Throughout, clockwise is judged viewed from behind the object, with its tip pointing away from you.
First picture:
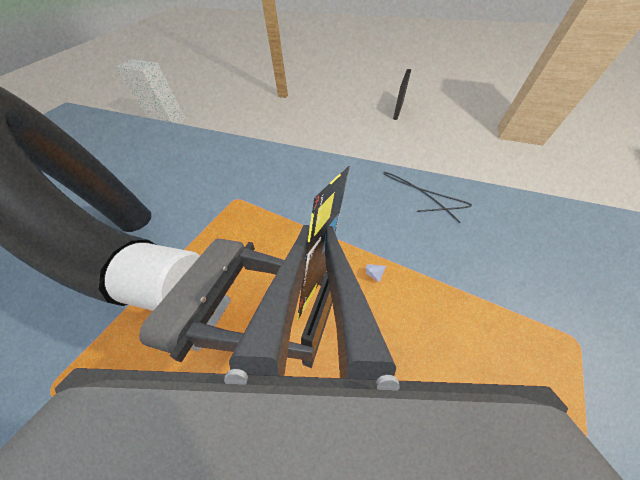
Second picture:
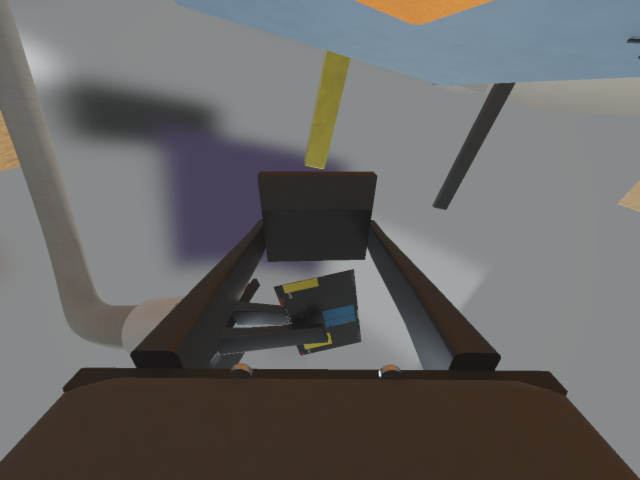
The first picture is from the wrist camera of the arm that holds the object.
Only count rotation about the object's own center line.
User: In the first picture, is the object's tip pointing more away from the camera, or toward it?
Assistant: Away

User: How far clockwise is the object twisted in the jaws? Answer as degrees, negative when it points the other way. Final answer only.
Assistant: 21

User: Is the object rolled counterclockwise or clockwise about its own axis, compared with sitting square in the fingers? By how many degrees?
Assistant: Clockwise, 21°
